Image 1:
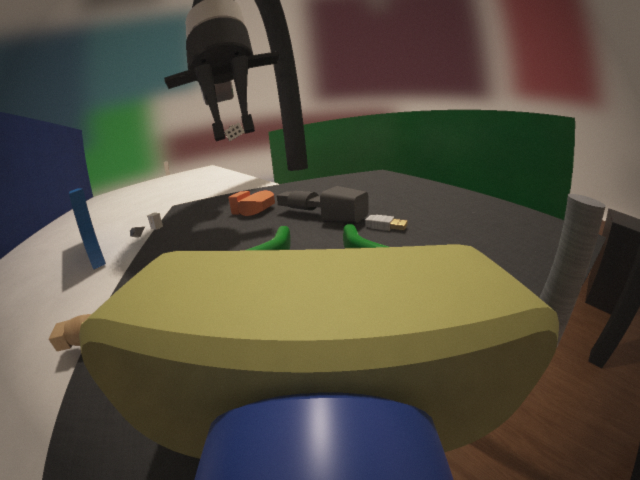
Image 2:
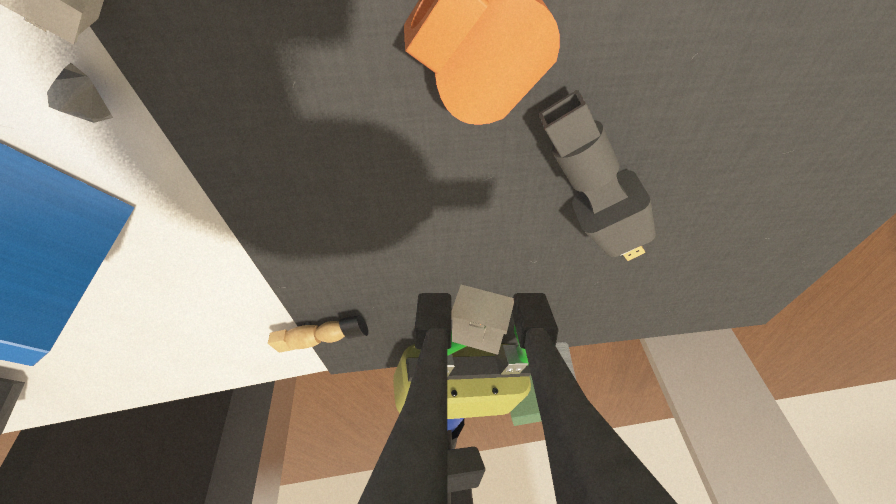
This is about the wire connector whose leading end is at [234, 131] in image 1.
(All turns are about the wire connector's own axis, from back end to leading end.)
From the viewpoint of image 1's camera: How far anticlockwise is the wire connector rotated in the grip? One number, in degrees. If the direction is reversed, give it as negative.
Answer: 17.3
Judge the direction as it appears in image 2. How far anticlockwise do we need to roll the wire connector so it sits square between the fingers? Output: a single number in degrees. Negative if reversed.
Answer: 17.3
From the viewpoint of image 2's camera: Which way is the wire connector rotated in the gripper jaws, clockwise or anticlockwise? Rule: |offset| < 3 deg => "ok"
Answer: clockwise
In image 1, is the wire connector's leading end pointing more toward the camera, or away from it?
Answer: toward
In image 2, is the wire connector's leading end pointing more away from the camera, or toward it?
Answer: away
